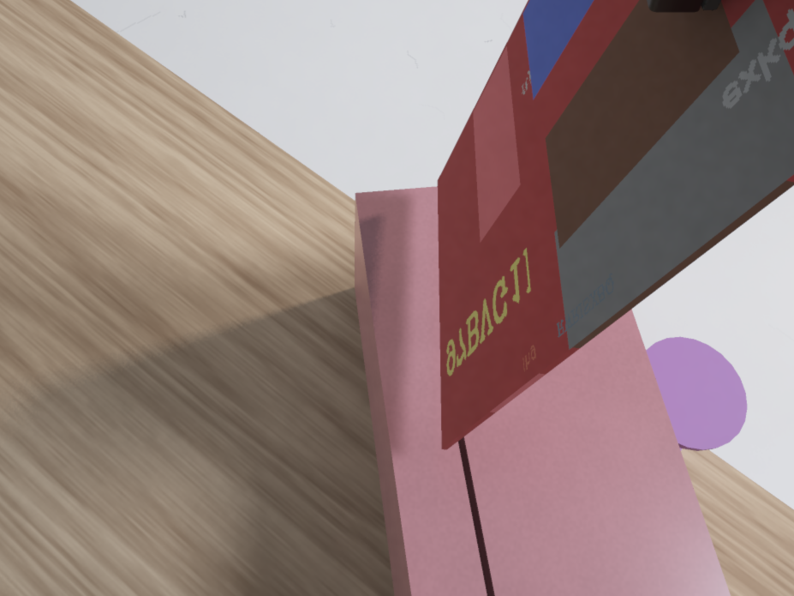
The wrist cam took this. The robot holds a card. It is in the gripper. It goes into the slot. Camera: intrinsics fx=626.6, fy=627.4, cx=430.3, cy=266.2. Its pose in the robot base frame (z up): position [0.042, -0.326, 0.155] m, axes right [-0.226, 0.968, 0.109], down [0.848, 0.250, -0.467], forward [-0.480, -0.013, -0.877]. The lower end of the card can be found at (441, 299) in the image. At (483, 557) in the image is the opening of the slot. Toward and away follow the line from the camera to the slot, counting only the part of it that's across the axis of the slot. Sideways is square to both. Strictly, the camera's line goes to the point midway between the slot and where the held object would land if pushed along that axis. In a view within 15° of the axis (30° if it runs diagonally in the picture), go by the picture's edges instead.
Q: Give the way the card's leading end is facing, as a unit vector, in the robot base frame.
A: [0.07, -0.17, -0.98]

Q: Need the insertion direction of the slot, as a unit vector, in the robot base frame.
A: [0.00, 0.00, -1.00]

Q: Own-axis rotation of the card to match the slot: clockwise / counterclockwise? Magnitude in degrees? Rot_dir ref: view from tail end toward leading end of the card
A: counterclockwise, 9.8°

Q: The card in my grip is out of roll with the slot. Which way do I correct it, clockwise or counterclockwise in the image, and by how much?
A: Counterclockwise, by 9.8°.

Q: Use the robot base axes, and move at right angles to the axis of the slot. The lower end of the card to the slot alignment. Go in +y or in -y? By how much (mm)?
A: +y, 16.9 mm

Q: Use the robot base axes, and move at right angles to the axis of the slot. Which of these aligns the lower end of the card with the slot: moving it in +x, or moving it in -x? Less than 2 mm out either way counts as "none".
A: +x

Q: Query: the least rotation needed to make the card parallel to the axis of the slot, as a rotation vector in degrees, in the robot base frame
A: [10, 4, 0]

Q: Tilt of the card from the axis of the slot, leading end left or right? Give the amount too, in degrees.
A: left, 8.0°

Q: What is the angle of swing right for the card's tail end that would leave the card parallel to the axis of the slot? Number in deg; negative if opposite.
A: -8.0

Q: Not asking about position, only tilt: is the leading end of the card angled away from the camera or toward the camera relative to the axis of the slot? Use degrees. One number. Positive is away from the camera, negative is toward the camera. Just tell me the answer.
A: -7.2

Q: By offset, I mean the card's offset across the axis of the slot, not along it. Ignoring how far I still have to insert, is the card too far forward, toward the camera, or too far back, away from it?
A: It's too far back.

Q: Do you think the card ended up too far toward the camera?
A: No

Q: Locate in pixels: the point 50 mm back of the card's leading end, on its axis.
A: (571, 112)

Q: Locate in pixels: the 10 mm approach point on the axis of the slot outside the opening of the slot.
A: (496, 553)

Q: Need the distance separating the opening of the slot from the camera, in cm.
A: 11.2 cm

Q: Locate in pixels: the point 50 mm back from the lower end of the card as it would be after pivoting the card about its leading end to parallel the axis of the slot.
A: (496, 112)

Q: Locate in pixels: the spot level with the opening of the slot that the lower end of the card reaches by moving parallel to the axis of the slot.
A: (436, 315)

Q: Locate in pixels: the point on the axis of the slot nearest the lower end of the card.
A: (492, 554)
